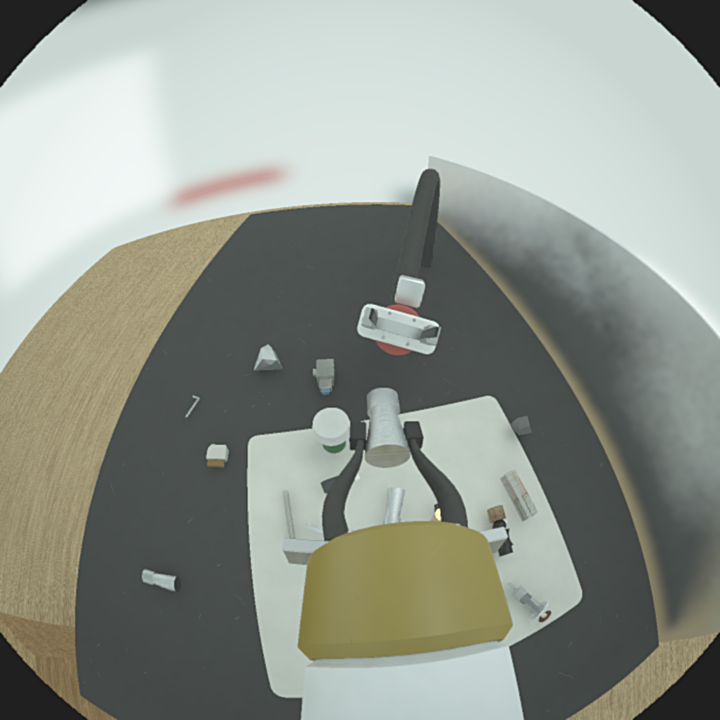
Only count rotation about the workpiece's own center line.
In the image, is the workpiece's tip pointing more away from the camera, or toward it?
Away
